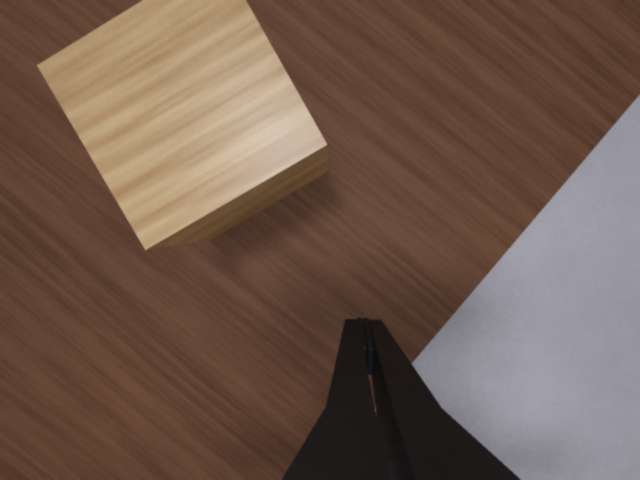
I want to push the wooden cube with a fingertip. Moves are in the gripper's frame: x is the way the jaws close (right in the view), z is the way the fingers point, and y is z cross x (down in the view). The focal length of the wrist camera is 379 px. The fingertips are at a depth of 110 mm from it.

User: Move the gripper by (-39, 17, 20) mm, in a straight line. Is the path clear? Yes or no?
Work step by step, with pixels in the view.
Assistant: Path of the gripper's tip: (362, 329) to (245, 338)
Height above the table: 16 mm to -8 mm
After 31 mm, a finger hits the table at (279, 345).
Answer: No
